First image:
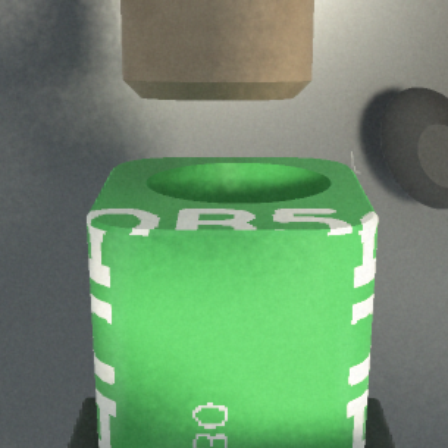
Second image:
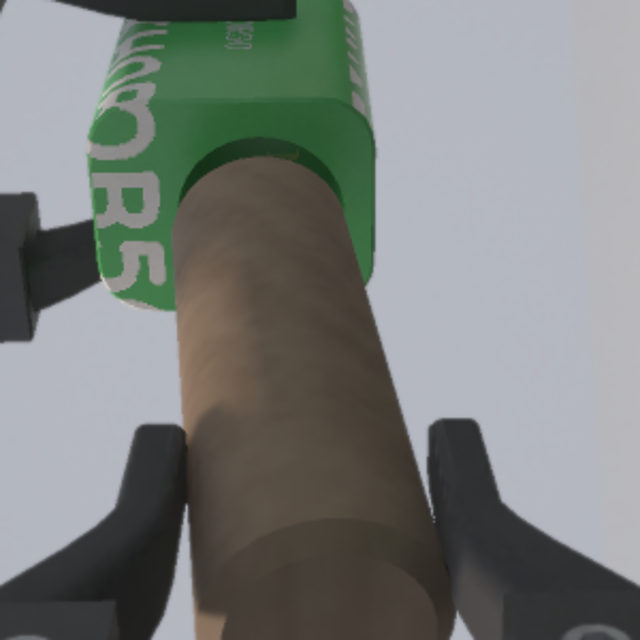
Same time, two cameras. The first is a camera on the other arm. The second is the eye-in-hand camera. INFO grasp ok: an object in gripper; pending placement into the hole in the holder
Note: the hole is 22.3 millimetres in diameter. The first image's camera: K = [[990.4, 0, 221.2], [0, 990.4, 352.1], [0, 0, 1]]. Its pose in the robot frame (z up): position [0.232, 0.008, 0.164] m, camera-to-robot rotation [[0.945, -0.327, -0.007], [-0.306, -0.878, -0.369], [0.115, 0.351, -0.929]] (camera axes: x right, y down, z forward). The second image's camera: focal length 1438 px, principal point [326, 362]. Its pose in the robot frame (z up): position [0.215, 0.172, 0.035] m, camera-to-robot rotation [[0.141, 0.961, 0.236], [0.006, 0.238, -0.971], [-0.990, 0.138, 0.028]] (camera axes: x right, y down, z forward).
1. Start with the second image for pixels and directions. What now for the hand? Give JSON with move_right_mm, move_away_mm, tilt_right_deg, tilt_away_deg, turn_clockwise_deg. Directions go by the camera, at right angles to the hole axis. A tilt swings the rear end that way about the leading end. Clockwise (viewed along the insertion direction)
{"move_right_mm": 0.3, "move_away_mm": 2.5, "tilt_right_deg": -6, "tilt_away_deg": 0, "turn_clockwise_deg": 0}
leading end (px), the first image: [217, 97]
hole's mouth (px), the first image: [238, 181]
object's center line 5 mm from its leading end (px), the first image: [217, 52]
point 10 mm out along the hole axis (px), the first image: [239, 96]
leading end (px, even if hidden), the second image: [258, 230]
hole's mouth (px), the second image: [261, 214]
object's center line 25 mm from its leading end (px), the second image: [275, 330]
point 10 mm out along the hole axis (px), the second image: [260, 249]
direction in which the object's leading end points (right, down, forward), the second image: [-0.12, -0.52, 0.85]
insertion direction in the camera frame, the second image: [-0.02, -0.52, 0.85]
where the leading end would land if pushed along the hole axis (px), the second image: [260, 197]
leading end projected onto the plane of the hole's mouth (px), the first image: [217, 181]
